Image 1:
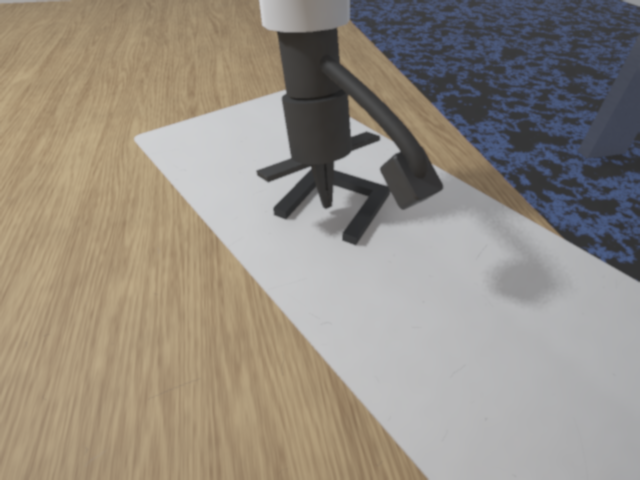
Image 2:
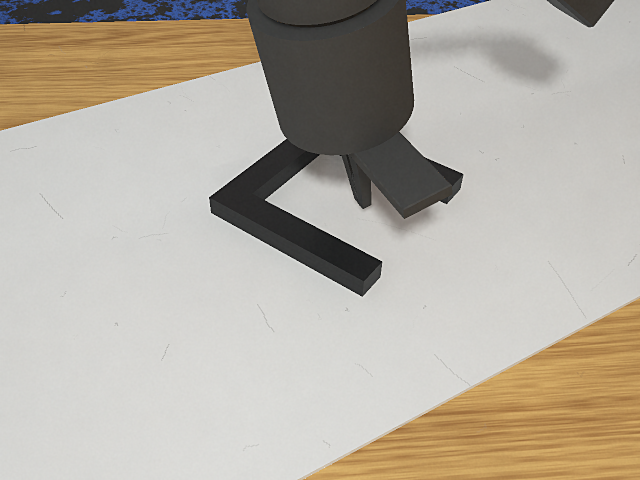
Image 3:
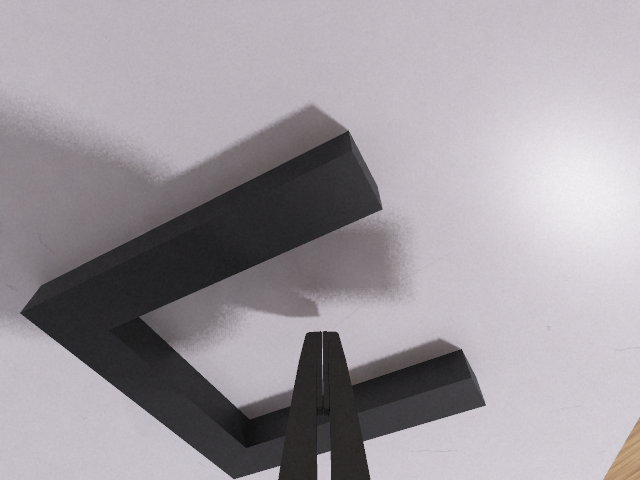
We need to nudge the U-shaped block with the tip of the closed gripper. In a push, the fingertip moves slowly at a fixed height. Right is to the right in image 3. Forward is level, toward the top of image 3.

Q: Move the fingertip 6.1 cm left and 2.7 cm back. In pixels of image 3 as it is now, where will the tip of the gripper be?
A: [127, 396]

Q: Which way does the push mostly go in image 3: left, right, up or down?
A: left

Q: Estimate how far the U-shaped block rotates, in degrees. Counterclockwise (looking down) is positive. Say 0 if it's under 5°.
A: 0

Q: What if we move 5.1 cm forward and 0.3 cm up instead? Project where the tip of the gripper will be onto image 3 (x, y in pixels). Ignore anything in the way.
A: [323, 173]
